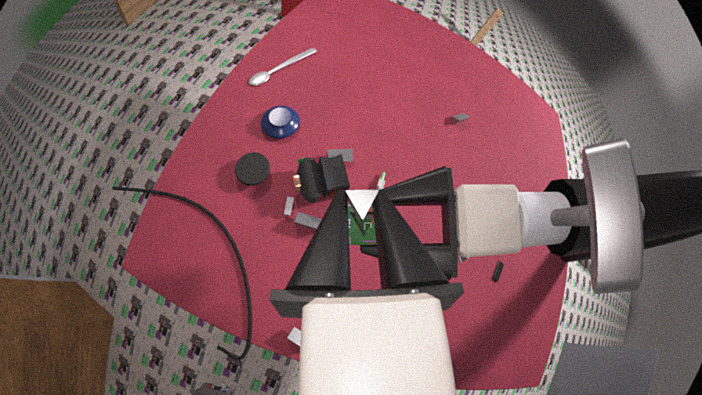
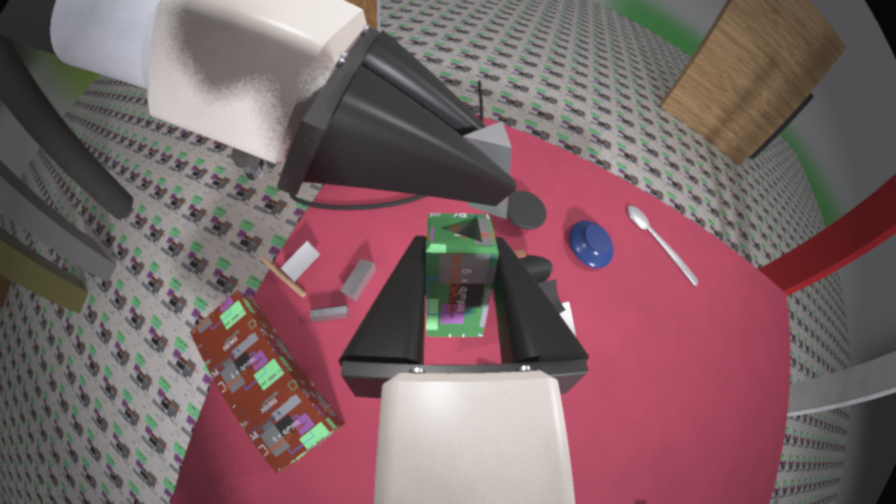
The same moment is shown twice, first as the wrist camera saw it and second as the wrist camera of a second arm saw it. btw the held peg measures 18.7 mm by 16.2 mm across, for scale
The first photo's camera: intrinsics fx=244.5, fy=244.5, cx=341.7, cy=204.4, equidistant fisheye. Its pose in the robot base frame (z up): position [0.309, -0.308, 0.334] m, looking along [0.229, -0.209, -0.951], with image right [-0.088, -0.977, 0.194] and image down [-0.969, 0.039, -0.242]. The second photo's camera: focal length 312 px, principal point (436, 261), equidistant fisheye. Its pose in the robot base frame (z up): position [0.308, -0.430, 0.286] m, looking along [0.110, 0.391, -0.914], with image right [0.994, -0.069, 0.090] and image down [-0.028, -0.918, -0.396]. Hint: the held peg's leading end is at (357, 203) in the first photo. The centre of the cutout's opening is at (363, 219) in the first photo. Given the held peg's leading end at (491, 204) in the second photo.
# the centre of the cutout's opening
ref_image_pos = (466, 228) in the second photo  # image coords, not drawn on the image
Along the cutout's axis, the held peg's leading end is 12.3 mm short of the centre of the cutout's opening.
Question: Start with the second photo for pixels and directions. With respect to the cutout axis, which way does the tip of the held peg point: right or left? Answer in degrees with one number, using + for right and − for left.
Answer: +5
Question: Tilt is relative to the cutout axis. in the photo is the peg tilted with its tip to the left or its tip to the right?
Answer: right
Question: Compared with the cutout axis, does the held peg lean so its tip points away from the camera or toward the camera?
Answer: Away
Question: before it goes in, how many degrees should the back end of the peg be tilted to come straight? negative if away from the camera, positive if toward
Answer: -16°
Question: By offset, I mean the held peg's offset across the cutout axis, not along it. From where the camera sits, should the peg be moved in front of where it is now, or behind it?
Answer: in front
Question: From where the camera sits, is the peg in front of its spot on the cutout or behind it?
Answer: behind
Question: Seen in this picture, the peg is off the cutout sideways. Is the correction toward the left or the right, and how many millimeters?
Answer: Toward the left, 10.1 mm
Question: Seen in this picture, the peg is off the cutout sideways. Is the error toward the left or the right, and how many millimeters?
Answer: Toward the right, 10.1 mm
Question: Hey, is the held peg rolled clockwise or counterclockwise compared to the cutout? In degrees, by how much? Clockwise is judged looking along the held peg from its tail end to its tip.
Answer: 0 degrees
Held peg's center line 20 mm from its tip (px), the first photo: (360, 201)
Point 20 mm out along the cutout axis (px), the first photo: (358, 216)
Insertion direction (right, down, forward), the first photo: [0.26, 0.17, 0.95]
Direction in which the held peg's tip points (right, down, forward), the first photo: [-0.01, 0.04, 1.00]
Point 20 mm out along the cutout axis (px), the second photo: (469, 190)
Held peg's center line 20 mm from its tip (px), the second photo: (492, 169)
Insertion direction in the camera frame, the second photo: [-0.02, 0.76, 0.65]
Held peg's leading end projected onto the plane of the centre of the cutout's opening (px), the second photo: (488, 226)
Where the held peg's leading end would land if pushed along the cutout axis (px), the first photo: (361, 206)
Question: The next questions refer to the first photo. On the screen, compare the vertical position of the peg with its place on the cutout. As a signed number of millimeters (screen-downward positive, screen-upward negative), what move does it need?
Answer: +10.6 mm
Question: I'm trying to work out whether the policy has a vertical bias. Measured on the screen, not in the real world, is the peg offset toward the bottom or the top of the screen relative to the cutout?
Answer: Top
